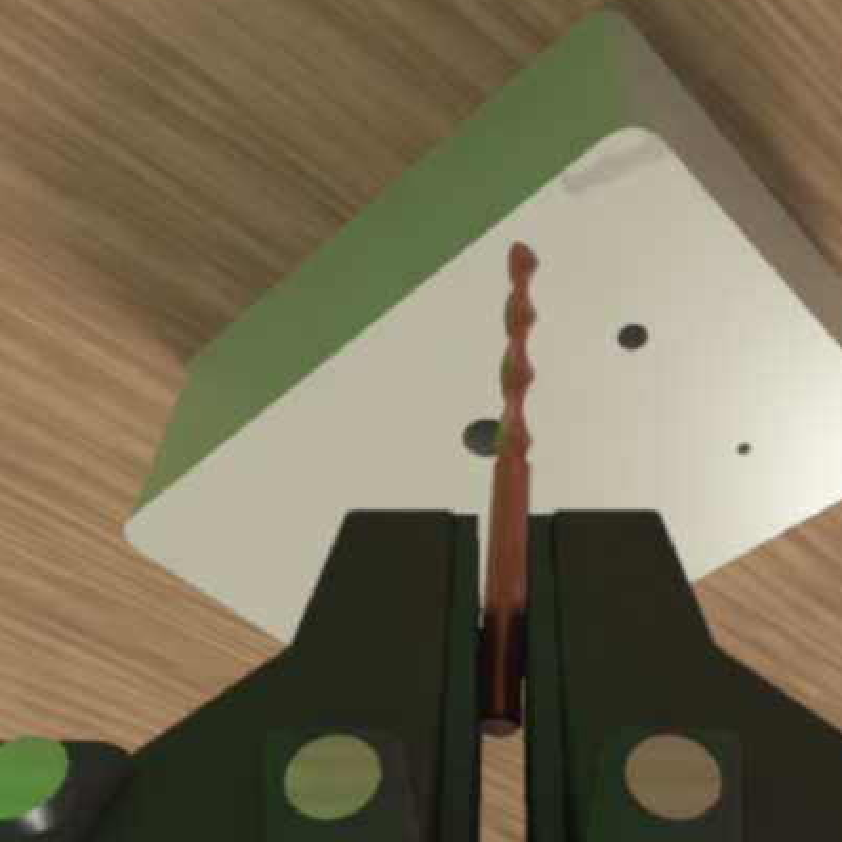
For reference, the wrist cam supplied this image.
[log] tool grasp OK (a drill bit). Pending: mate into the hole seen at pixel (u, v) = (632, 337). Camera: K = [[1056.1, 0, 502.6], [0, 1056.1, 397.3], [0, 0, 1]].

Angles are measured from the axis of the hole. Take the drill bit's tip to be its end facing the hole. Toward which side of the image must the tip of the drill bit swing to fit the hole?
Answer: Left
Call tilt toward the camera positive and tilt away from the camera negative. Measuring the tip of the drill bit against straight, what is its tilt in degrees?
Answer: +7°
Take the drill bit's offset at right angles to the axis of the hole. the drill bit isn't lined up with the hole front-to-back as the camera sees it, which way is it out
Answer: forward, toward the camera
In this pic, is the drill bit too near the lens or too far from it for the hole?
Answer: Too near
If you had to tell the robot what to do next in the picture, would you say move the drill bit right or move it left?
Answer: I'd say move it right.
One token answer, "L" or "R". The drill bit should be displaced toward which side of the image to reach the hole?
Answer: R
